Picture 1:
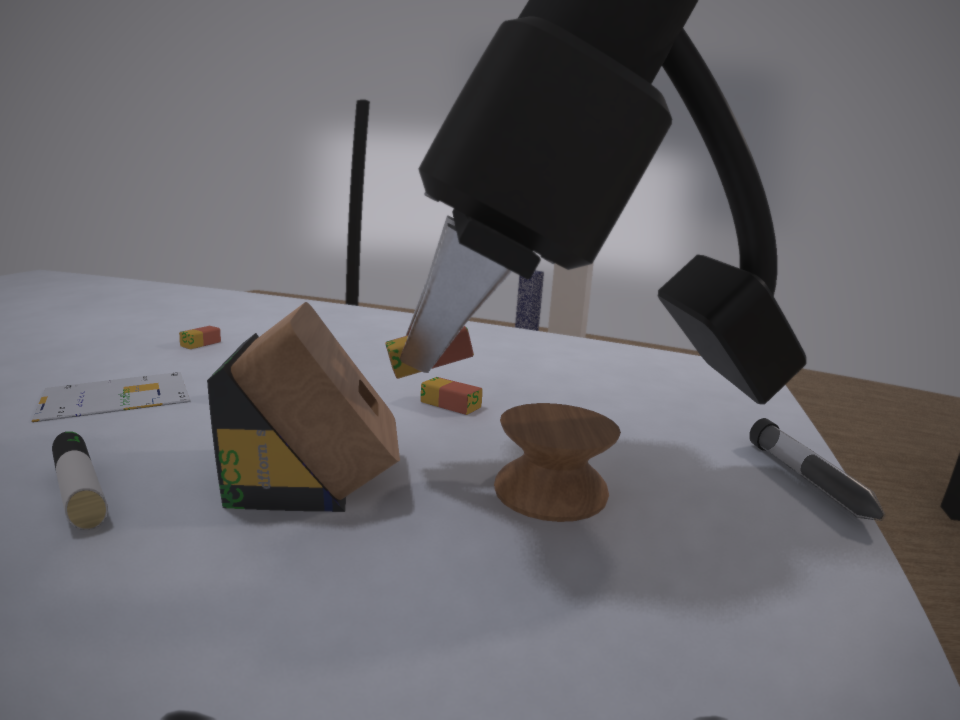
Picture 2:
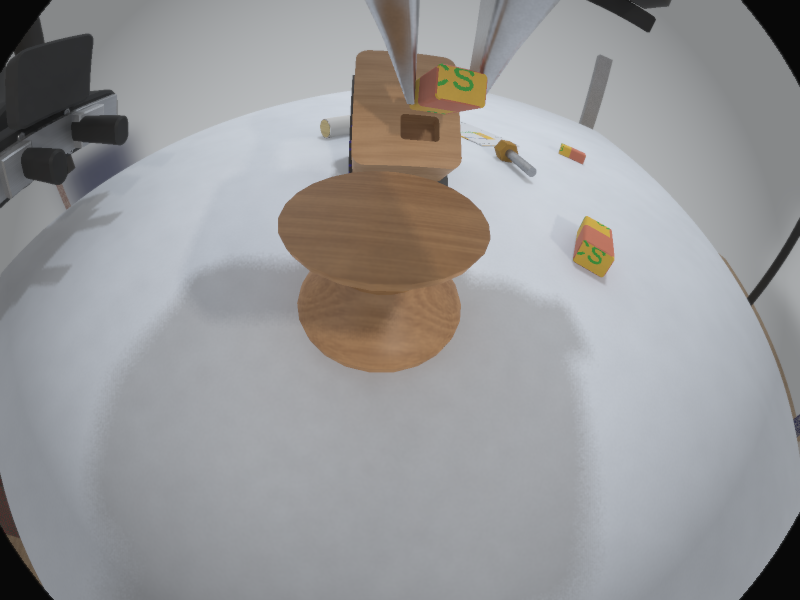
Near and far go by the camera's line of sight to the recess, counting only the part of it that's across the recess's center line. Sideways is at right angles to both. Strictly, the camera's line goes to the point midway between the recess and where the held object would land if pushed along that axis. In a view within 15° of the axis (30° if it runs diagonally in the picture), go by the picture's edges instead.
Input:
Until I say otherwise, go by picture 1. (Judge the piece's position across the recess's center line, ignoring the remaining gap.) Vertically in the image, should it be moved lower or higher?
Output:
Lower

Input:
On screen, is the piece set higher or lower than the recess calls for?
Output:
higher

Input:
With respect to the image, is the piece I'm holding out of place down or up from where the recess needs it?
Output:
up

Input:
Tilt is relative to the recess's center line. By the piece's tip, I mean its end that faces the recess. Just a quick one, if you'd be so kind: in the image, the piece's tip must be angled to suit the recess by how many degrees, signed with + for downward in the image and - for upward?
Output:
+18°

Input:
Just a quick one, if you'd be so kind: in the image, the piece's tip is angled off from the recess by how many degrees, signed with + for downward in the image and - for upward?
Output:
-18°

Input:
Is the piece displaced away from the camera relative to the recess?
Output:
No

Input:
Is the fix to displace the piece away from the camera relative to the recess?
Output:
Yes

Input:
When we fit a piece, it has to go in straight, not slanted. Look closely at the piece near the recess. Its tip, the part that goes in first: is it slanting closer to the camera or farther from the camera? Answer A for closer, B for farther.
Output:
A

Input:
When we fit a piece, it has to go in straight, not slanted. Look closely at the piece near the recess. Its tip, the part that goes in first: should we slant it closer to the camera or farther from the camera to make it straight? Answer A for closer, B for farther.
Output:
B

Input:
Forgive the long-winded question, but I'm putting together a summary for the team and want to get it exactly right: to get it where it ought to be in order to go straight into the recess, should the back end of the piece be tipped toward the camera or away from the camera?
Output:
Toward
